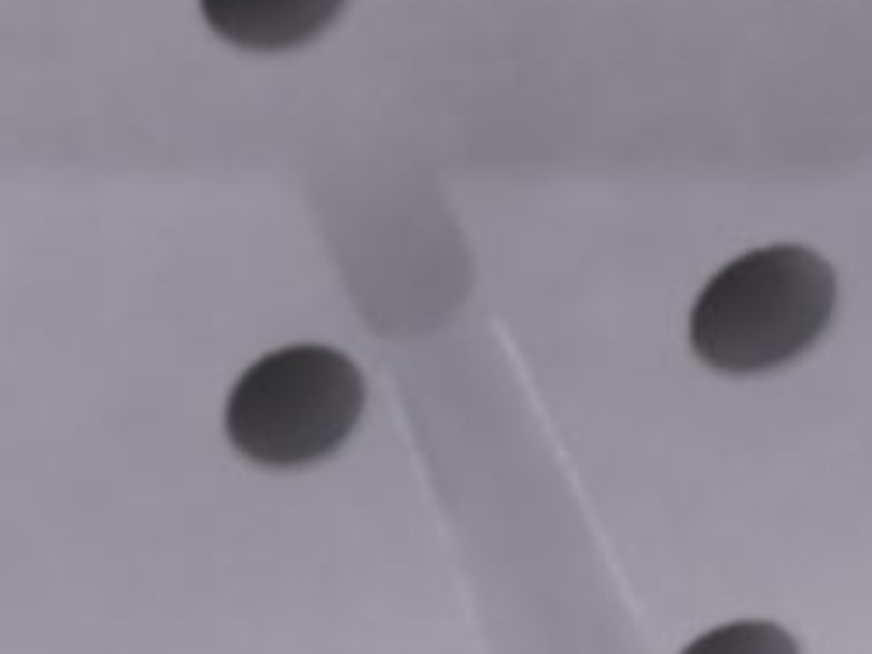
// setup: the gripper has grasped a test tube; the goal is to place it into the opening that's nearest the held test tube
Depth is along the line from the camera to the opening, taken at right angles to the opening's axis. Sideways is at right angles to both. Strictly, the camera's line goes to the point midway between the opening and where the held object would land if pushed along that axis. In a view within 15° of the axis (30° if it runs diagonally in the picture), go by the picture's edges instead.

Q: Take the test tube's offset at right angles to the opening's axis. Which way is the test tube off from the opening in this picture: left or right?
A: right

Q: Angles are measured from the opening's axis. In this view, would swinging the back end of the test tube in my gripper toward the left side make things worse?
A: Yes

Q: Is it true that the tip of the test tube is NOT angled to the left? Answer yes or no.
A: yes

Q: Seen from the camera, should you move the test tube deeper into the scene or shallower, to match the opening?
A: Deeper

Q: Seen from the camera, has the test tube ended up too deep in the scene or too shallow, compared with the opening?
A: Too shallow

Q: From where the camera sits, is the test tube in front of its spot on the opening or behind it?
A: in front
